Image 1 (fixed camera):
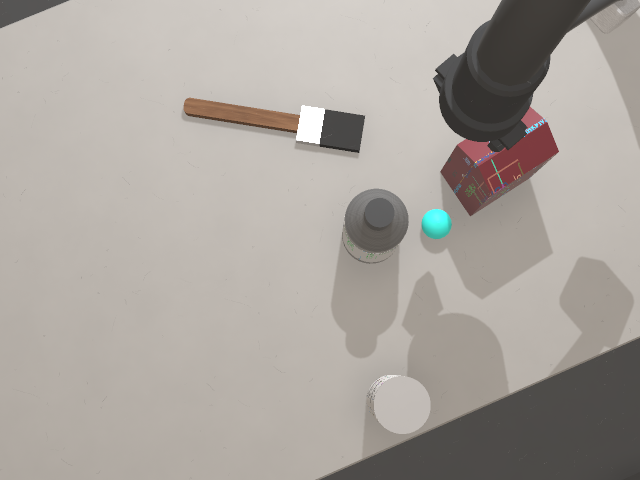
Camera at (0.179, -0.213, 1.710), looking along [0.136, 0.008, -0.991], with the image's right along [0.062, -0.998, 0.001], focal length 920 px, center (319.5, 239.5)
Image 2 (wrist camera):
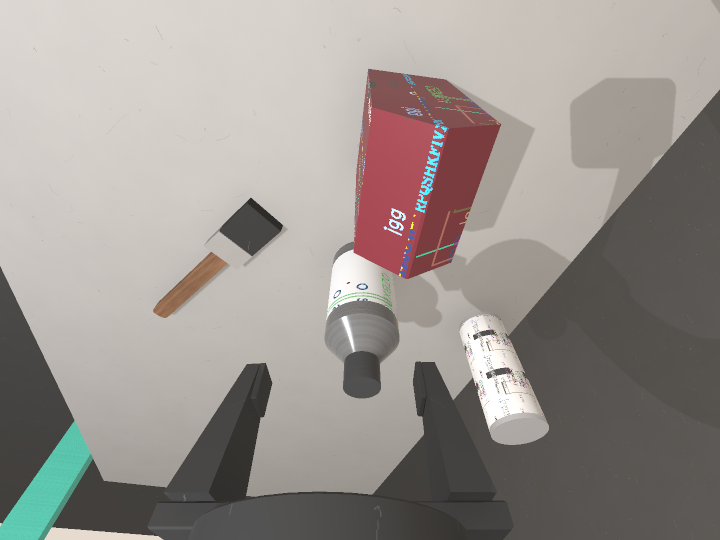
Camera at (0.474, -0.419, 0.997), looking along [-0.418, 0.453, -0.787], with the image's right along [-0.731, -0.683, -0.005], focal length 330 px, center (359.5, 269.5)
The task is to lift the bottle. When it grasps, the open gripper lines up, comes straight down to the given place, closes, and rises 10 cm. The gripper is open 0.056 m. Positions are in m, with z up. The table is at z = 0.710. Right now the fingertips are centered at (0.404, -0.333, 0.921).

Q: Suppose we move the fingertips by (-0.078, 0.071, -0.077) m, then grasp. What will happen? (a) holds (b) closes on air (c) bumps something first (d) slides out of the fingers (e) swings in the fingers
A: a

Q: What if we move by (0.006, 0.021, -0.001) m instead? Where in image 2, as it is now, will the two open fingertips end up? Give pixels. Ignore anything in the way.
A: (228, 386) and (365, 385)

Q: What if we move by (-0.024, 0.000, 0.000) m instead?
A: (318, 396) and (452, 395)
